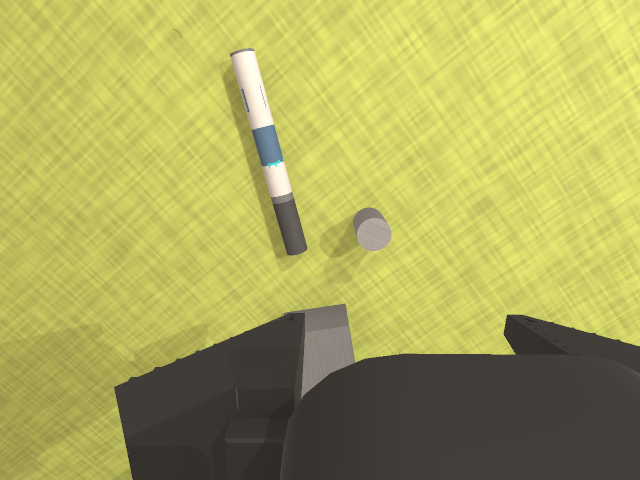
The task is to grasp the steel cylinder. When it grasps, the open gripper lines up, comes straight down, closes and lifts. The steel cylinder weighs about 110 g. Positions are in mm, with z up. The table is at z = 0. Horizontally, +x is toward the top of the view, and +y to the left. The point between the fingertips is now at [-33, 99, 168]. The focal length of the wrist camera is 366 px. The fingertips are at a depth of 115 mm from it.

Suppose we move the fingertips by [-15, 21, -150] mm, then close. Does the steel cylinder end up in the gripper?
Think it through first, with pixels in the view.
Open fingertips: [284, 232] and [372, 232]
Their height above the table: 18 mm
Way in: a finger hits the steel cylinder at [382, 243].
Answer: No

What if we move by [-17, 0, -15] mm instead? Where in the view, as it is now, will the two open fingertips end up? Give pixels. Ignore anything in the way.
[307, 343] and [478, 344]

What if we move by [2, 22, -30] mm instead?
[252, 279] and [413, 280]
